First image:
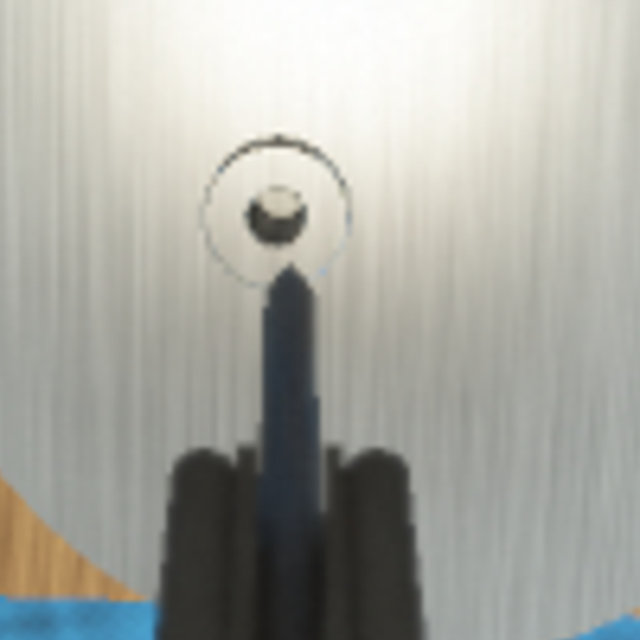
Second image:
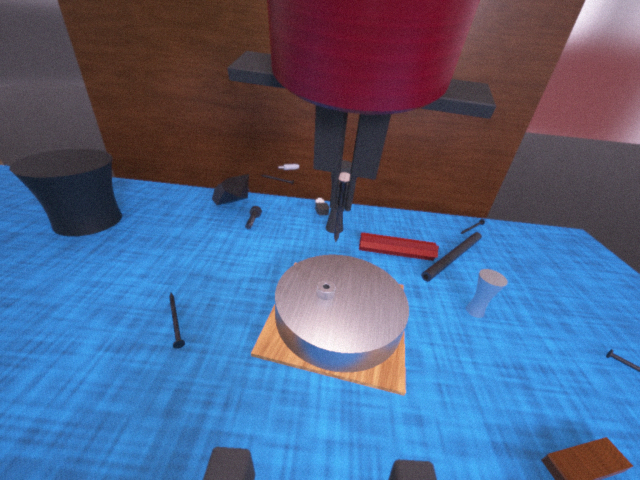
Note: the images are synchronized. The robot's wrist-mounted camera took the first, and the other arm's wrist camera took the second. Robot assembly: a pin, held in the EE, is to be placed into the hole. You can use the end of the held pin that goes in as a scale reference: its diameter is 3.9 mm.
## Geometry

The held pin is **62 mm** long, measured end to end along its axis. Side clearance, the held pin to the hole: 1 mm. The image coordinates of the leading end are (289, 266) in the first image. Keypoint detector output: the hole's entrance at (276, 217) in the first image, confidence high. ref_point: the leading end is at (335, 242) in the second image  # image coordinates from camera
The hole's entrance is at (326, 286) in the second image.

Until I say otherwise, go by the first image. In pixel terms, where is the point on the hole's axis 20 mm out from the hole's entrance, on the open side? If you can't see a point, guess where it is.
(269, 247)

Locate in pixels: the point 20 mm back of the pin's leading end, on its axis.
(290, 390)

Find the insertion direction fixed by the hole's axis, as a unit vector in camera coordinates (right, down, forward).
[0.02, -0.36, 0.93]

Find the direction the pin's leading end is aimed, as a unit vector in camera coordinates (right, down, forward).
[0.00, -0.60, 0.80]

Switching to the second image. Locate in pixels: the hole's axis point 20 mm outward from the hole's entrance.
(328, 267)

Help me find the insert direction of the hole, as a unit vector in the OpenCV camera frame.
[-0.08, 0.83, 0.56]

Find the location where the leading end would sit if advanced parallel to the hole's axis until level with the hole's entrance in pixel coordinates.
(329, 284)

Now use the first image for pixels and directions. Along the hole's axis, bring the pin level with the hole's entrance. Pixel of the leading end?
(299, 194)

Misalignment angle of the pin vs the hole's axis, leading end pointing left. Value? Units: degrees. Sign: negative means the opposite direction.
+1

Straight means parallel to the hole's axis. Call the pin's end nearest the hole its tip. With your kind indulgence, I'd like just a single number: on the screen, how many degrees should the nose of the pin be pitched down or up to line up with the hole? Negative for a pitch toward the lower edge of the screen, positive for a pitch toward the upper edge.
-16°

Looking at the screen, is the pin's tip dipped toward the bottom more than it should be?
No

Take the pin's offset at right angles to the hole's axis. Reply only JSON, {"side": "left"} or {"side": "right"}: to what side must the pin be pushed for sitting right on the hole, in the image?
{"side": "left"}

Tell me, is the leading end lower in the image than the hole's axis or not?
no

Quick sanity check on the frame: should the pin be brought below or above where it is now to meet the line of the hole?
Below
